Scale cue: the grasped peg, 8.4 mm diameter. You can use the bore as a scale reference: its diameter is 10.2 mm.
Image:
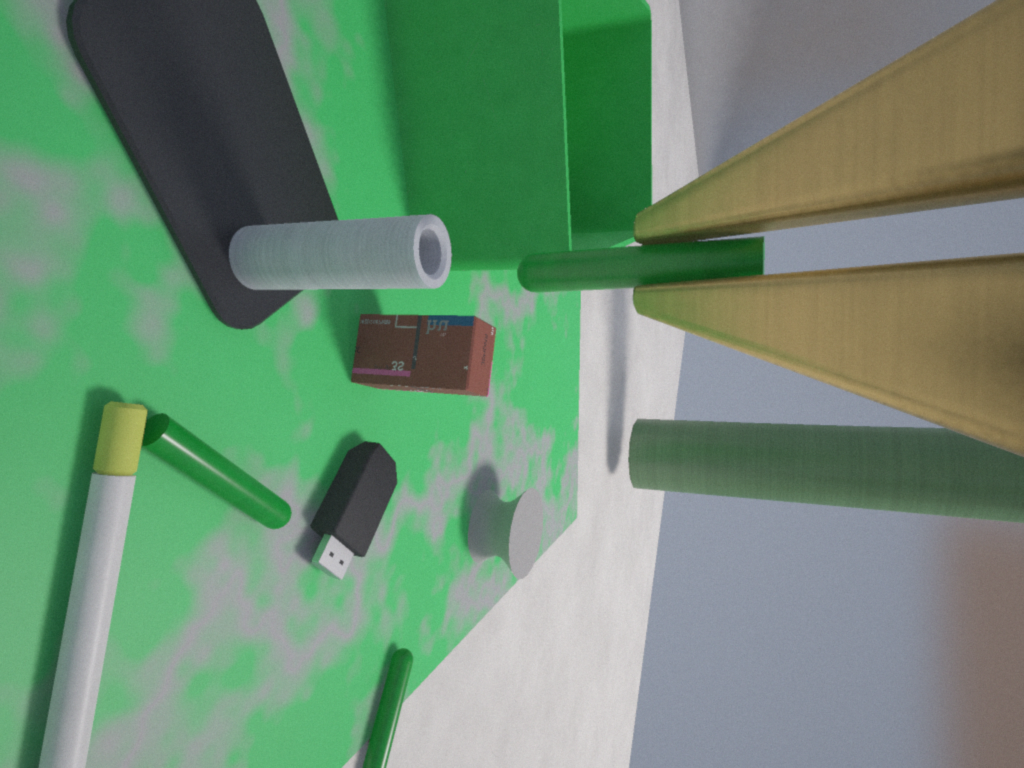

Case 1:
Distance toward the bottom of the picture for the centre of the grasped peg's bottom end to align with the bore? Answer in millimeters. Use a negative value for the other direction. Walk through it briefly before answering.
Leading end at (518,274), bore at (433,251)
Gap along the axis ≈ 19.0 mm
Pushed straight in, it lands at (442,275)
Its miss has a component of 23.9 px toward the bottom of the picture
Scale that way ≈ 4.5 px/mm
Offset = 23.9 / 4.5 = 5.3 mm
Answer: -5.3
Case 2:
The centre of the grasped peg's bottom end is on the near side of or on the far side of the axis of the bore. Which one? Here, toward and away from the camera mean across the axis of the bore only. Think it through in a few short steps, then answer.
Leading end at (518,274), bore at (433,251)
Gap along the axis ≈ 19.0 mm
Pushed straight in, it lands at (442,275)
Its miss has a component of 8.2 px to the far side
Scale that way ≈ 2.25 px/mm
Offset = 8.2 / 2.25 = 3.6 mm
Answer: far side
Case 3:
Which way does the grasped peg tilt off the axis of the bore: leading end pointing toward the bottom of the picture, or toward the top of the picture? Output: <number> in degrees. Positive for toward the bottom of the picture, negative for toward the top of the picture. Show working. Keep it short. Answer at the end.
Leading end at (518,274)
30 mm back along its center line: (657,265)
If it were straight, that would be at (657,271)
The difference has a component of 6.1 px toward the top of the picture
At about 5.14 px/mm, that's 6.1 / 5.14 = 1.2 mm
Its tail end leans asin(1.2 / 30) = 2° that way, so its leading end points toward the bottom of the picture
Answer: 2
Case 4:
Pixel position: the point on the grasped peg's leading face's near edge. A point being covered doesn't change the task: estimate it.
(515,274)
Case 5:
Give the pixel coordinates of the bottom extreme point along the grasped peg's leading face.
(519,283)
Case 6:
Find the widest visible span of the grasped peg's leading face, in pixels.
18 px
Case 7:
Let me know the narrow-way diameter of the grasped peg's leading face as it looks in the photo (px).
7 px
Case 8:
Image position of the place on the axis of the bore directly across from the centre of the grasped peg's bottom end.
(511,249)
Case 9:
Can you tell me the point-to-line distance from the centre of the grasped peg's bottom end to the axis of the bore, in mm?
6.4 mm
